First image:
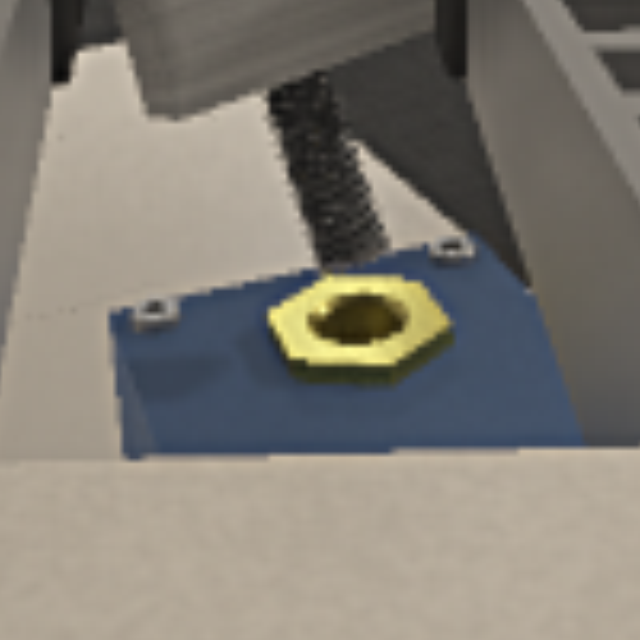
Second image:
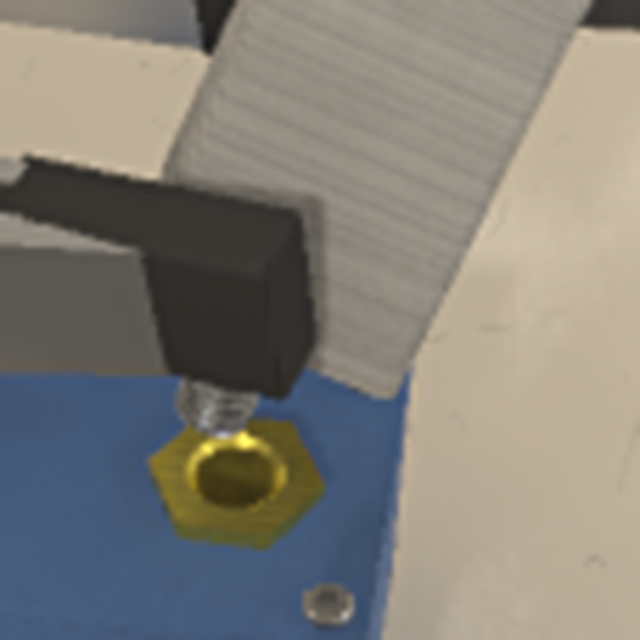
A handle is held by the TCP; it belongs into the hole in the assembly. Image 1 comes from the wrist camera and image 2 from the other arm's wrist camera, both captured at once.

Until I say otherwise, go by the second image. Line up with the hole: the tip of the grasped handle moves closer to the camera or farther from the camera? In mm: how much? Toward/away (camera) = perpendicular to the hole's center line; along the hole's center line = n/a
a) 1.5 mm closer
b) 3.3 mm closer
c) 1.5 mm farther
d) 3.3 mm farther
a
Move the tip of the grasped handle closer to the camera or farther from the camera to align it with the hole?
closer
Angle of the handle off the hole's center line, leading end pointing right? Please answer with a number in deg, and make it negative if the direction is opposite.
-21
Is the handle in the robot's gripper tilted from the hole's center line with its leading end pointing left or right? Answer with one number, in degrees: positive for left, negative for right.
+21
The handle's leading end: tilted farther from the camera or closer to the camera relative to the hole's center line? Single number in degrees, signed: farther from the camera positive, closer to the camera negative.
-6
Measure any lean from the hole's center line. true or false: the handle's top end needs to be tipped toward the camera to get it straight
true
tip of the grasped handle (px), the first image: (354, 259)
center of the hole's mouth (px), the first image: (357, 318)
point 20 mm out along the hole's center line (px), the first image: (345, 166)
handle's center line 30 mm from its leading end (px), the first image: (273, 22)
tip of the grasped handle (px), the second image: (209, 412)
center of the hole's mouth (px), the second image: (236, 471)
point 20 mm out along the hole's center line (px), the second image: (235, 362)
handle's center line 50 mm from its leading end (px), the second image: (365, 85)
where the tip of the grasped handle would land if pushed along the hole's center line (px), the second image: (210, 463)
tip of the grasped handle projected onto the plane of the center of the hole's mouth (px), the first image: (360, 333)
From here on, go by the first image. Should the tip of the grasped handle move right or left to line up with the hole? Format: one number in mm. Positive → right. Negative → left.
-0.2
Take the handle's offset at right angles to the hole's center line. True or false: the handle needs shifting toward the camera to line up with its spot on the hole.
False
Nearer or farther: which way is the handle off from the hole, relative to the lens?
Nearer
